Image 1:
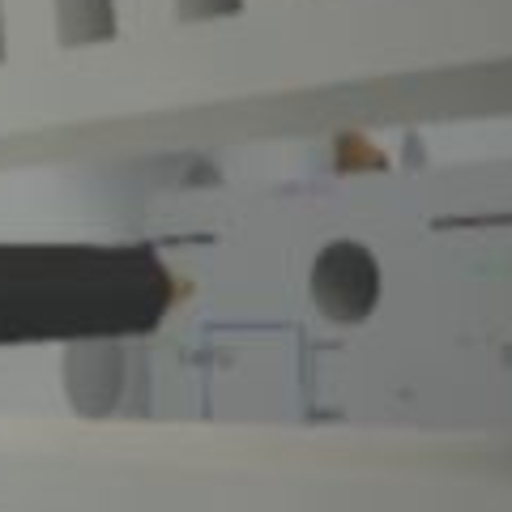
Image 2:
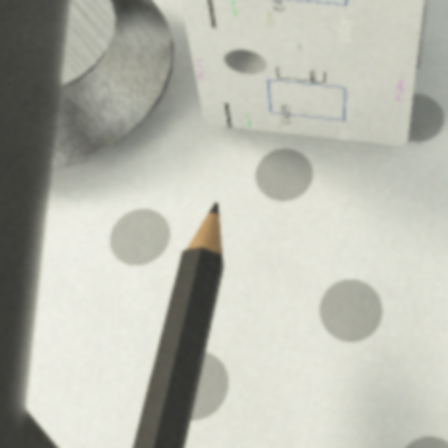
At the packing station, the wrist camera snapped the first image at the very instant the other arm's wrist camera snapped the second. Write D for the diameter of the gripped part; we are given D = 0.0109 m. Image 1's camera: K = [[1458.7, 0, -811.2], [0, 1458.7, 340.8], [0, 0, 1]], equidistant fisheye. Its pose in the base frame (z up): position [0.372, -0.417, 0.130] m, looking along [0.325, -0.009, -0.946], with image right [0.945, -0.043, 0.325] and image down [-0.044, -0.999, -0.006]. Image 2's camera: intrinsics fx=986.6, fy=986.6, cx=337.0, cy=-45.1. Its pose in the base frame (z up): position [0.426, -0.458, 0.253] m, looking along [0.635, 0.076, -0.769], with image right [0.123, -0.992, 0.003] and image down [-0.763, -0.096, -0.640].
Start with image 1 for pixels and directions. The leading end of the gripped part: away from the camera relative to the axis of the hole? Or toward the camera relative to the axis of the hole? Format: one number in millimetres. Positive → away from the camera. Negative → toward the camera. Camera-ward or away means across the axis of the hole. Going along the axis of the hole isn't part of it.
3.0
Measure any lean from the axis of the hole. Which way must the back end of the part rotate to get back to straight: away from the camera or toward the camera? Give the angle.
Away from the camera, 4°
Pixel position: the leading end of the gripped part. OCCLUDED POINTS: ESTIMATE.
x=189, y=287
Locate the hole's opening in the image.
x=344, y=282
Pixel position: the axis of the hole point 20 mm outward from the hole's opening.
x=280, y=285
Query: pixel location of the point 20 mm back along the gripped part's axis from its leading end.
x=108, y=290
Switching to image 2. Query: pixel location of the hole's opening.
x=245, y=62
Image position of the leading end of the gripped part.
x=216, y=203
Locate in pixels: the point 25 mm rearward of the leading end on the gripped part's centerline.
x=193, y=302
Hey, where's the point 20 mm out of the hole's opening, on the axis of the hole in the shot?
x=230, y=128
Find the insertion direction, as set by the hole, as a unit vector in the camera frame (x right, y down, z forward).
[0.12, -0.76, 0.64]
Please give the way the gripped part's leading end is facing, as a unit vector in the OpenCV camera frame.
[0.12, -0.71, 0.69]
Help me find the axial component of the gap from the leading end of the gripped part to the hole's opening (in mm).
38.6
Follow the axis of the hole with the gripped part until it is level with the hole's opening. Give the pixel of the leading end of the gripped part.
x=245, y=68
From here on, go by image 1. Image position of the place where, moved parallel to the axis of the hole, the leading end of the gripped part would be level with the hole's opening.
x=326, y=282
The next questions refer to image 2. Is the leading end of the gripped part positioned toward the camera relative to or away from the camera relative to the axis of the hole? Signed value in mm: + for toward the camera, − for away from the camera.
-2.9
